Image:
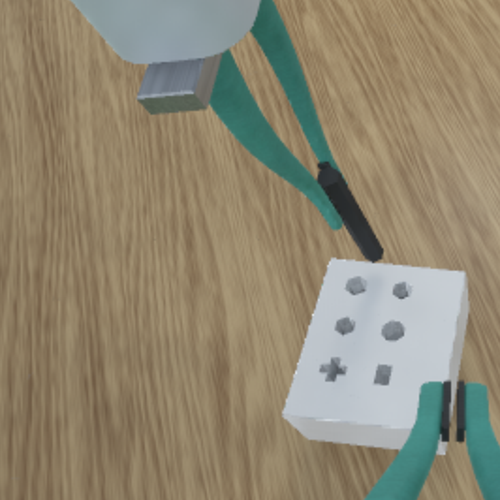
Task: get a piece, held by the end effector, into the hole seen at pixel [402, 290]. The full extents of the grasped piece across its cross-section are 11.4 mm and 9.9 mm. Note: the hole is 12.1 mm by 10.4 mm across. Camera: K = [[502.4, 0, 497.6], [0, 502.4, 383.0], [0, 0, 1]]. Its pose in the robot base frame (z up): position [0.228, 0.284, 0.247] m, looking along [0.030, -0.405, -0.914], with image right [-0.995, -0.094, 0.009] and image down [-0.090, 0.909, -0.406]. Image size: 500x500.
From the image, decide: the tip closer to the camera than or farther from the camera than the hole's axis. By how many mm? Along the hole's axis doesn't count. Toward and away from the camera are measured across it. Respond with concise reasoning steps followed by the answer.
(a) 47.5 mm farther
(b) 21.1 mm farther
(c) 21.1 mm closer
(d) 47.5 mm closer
Tip at (374, 254), hole at (402, 290)
Gap along the axis ≈ 9.8 mm
Pushed straight in, it lands at (378, 265)
Its miss has a component of 30.6 px farther from the camera
Scale that way ≈ 1.45 px/mm
Offset = 30.6 / 1.45 = 21.1 mm
So: b

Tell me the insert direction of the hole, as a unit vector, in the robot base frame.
[0.00, 0.00, -1.00]

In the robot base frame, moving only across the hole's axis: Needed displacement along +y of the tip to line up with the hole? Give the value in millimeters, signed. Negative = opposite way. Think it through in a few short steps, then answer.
Move right ≈ 8.8 mm, along [-0.91, -0.41, 0.00]
Move farther from the camera ≈ -21.1 mm, along [0.41, -0.91, 0.00]
y: 8.8 × -0.41 + -21.1 × -0.91 = 15.6 mm
So: 15.6

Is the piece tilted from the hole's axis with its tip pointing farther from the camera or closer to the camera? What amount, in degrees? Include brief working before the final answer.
If it were straight, the piece would be seen about 40° from end-on
It's seen about 39° from end-on
Its top leans 40 - 39 = 1° closer to the camera, so its tip points farther from the camera
So: farther, 1°

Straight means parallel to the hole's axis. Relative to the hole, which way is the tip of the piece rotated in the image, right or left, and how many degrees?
Right, 8 degrees

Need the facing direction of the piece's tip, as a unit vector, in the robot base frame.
[-0.12, -0.09, -0.99]

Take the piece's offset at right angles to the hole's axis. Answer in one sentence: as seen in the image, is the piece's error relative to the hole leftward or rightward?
Its error is leftward.

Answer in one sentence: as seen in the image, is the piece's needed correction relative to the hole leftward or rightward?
Its needed correction is rightward.

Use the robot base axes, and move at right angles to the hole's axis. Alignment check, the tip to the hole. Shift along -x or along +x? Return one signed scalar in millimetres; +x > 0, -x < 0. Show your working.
Move right ≈ 8.8 mm, along [-0.91, -0.41, 0.00]
Move farther from the camera ≈ -21.1 mm, along [0.41, -0.91, 0.00]
x: 8.8 × -0.91 + -21.1 × 0.41 = -16.7 mm
So: -16.7

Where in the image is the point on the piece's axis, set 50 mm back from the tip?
(337, 192)

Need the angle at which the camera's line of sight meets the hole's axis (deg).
36°

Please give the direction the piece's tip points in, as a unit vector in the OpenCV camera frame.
[0.12, 0.33, 0.94]
